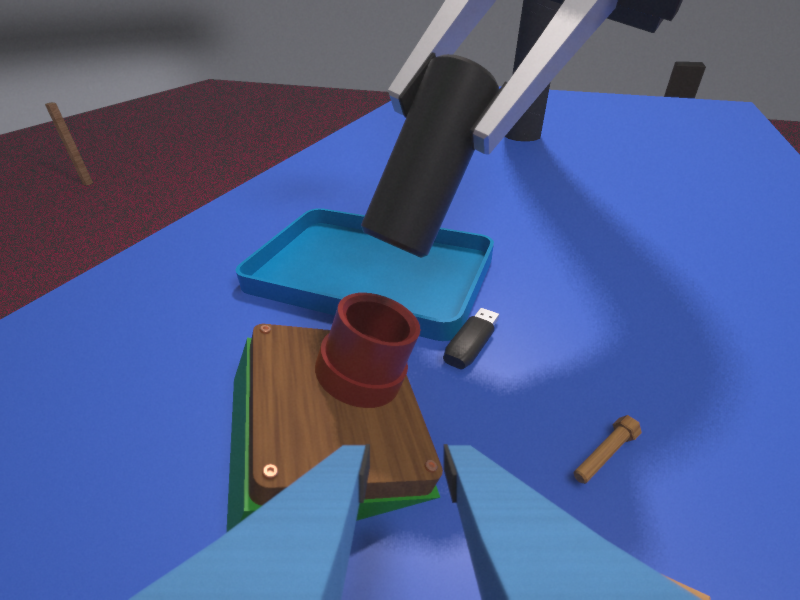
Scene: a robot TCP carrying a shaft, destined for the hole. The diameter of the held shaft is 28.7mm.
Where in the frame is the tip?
[392, 245]
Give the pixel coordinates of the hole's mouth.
[379, 317]
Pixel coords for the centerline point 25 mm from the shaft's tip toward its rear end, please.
[418, 185]
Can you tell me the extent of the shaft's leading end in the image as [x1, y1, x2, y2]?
[363, 232, 420, 257]
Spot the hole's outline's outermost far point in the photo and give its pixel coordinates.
[385, 301]
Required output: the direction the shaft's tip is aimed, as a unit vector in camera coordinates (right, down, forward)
[-0.40, 0.91, 0.11]
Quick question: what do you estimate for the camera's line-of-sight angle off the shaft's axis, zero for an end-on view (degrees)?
89.6°
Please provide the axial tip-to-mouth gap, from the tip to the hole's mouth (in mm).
34 mm
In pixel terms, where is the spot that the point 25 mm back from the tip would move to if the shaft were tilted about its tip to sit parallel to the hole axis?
[413, 185]
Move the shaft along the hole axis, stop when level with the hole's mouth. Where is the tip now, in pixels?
[367, 313]
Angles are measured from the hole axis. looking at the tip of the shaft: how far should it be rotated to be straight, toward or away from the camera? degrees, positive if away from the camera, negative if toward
+22.9°
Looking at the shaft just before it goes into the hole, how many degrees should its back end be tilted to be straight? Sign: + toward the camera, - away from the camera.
+22.9°
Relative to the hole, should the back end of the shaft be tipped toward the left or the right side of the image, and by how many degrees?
Toward the left side, 3.3 degrees
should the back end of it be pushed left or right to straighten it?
left
